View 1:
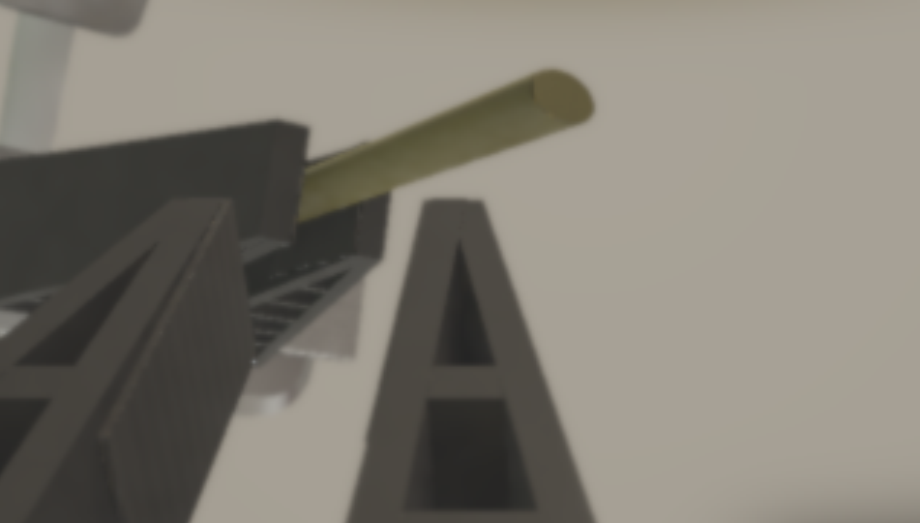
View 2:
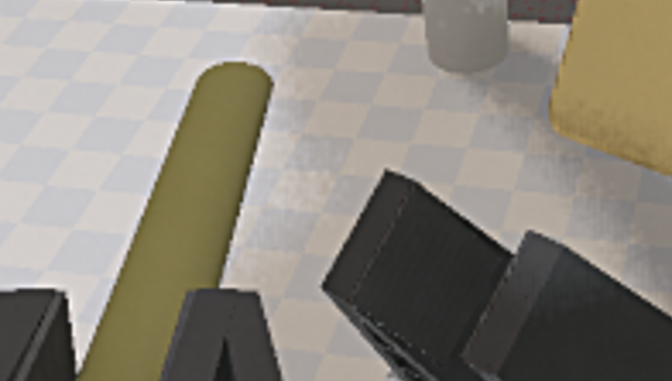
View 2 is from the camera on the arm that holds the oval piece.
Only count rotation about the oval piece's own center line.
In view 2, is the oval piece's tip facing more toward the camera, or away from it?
away
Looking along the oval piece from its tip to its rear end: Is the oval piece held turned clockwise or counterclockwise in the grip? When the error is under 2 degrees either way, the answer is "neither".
clockwise
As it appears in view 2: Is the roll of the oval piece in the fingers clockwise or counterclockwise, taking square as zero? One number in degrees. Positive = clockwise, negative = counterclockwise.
-5
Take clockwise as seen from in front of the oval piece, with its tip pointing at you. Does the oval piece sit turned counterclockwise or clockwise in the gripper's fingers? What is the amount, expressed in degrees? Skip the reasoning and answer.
clockwise, 5 degrees
